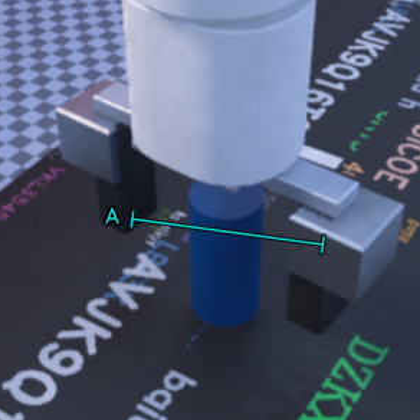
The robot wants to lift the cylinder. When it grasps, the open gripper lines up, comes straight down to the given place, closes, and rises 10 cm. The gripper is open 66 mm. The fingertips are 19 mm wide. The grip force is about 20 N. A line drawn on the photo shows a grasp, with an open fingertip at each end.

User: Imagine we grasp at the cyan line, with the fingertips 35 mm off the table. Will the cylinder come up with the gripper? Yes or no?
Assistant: Yes
